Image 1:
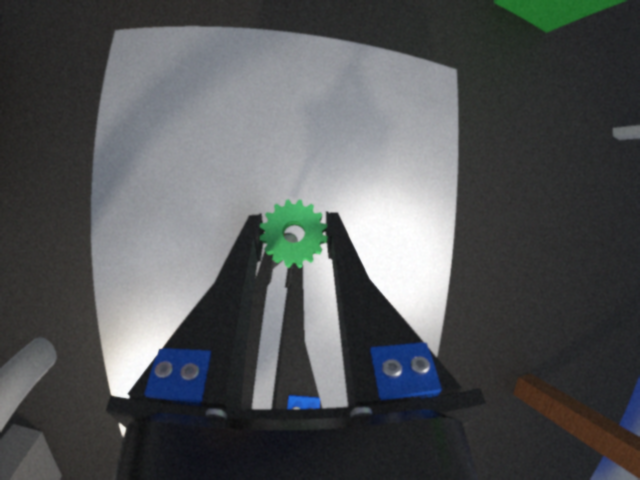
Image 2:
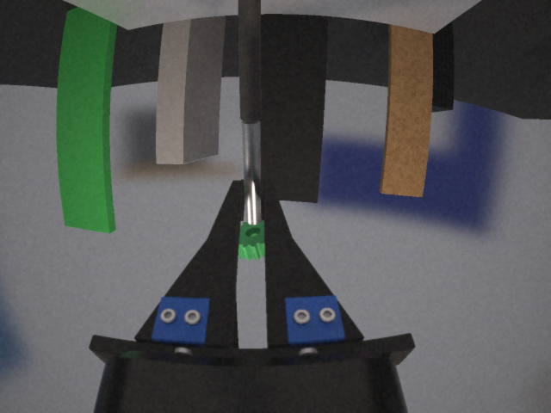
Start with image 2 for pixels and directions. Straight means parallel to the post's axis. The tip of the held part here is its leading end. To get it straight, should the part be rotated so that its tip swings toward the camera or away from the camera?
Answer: Toward the camera

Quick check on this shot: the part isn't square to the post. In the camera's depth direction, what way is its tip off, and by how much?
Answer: Away from the camera, 3°

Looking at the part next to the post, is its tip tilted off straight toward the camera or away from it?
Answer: Its tip is tilted off away from the camera.

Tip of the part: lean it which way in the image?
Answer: Right

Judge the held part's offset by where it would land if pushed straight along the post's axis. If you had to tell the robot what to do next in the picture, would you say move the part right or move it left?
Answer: I'd say move it right.

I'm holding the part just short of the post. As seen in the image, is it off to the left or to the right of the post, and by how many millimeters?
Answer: To the left, 1.0 mm

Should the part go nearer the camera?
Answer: Yes
